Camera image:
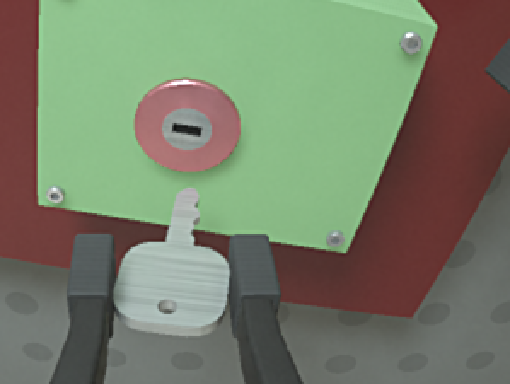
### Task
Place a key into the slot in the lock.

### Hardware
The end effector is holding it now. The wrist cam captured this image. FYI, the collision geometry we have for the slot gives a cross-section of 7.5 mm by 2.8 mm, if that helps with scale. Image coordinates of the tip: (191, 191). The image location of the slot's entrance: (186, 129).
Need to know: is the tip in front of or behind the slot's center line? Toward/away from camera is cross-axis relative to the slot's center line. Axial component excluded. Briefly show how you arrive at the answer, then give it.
Tip at (191, 191), slot at (186, 129)
Gap along the axis ≈ 8.9 mm
Pushed straight in, it lands at (192, 170)
Its miss has a component of 40.2 px away from the viewer
Scale that way ≈ 3.16 px/mm
Offset = 40.2 / 3.16 = 12.7 mm
Answer: Behind
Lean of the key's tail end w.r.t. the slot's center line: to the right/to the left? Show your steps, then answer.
Tip at (191, 191)
30 mm back along its center line: (174, 275)
If it were straight, that would be at (183, 276)
The difference has a component of 8.8 px to the left
At about 4.6 px/mm, that's 8.8 / 4.6 = 1.9 mm
Its tail end leans asin(1.9 / 30) = 4° that way, so its tip points to the right
Answer: Left
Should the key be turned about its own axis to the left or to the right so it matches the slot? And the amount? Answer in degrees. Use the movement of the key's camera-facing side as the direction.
Right, 7°
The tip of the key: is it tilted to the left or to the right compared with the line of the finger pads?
Right
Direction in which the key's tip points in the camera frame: [0.17, -0.62, 0.76]
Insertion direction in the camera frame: [0.11, -0.63, 0.77]
